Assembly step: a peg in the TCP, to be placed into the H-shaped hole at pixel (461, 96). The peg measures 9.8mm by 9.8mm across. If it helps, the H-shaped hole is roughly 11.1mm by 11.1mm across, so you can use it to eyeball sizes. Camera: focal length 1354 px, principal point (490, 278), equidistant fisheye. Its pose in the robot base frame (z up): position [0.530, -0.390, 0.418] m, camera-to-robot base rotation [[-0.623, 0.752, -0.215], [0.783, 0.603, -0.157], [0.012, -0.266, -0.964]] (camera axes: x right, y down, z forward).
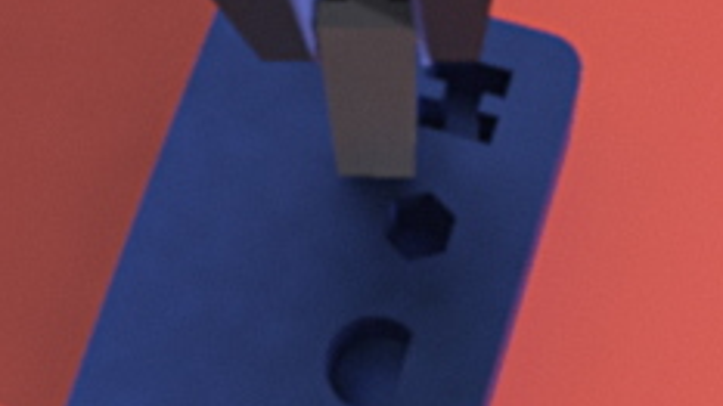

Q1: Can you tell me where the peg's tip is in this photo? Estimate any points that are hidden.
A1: (377, 140)

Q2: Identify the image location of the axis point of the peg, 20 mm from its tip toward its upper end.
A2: (373, 79)

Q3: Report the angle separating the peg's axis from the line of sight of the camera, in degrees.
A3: 20.7

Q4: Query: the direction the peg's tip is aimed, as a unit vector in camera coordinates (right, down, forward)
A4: [-0.06, 0.26, 0.97]

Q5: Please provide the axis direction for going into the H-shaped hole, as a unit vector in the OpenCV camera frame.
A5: [-0.01, 0.27, 0.96]

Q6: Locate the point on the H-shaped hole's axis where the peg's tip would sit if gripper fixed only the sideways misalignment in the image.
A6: (461, 95)

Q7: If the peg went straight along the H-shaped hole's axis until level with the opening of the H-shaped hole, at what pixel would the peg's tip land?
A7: (377, 141)

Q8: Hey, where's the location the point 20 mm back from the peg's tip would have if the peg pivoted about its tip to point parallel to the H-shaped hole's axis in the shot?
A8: (365, 77)

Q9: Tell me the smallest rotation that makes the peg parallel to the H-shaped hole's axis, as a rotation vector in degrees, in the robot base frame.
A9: [2, 1, 0]

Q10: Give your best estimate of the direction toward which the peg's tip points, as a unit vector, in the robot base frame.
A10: [0.02, -0.04, -1.00]

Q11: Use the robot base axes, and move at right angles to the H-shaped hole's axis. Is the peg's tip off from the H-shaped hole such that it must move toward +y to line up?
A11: yes

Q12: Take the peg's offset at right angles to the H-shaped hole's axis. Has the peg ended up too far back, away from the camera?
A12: No

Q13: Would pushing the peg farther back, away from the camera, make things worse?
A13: No

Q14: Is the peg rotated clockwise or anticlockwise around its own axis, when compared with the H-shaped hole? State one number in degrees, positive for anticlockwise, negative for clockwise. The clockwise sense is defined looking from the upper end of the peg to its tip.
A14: +16.7

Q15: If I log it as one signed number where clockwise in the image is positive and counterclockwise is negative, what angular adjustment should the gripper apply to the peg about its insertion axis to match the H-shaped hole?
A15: 16.7°
